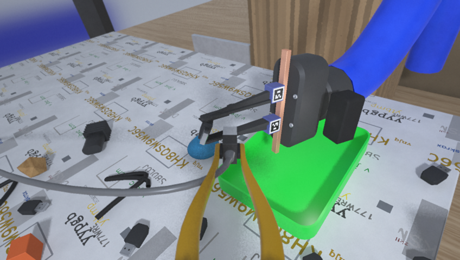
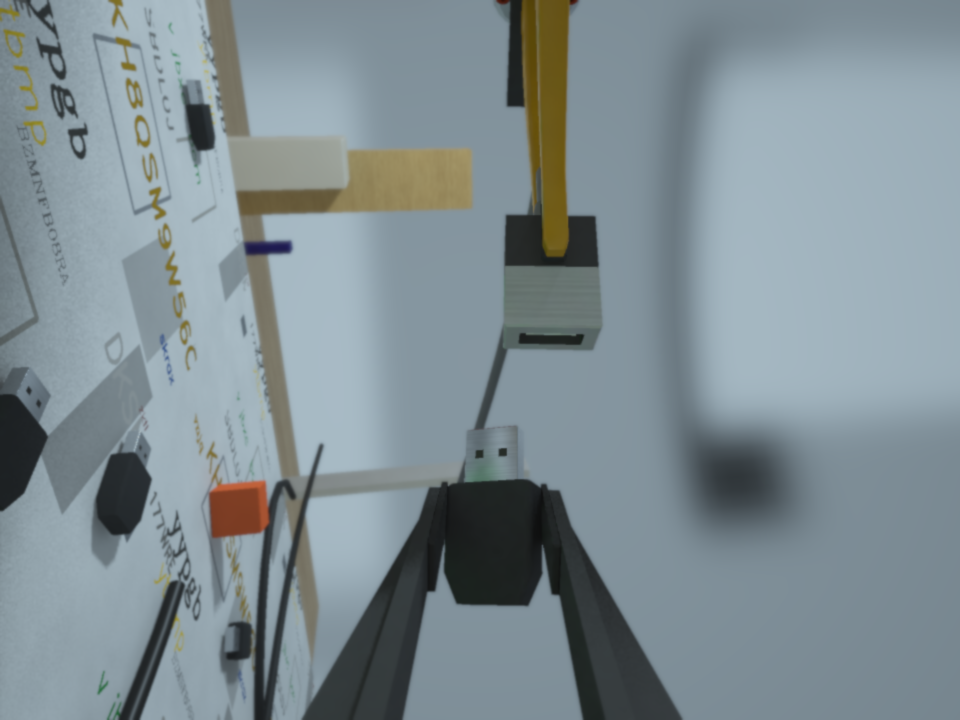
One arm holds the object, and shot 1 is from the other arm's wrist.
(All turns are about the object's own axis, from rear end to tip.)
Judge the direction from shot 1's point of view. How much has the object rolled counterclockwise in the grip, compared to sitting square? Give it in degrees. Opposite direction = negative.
-21
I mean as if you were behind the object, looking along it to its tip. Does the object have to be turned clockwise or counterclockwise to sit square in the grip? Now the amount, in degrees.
21° clockwise
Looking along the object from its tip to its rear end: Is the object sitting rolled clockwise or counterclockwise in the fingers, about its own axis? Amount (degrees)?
21° clockwise
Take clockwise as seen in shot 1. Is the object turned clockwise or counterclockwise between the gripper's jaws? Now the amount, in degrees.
21° clockwise
